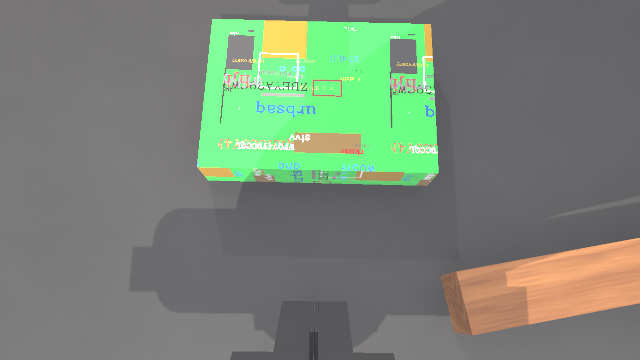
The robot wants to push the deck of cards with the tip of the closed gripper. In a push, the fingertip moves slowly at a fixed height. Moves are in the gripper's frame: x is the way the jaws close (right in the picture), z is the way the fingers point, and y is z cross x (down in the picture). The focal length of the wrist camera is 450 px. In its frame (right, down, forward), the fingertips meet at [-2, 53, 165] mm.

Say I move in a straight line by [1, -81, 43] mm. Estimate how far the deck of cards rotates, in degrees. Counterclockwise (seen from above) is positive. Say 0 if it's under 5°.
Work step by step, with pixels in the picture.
The push goes from [314, 326] to [319, 98].
In the picture, it goes mostly up.
The center of mass is at [319, 102].
The push's line passes through the center of mass.
Pushing up, through the center of mass, slides it with almost no turn.
Answer: 0
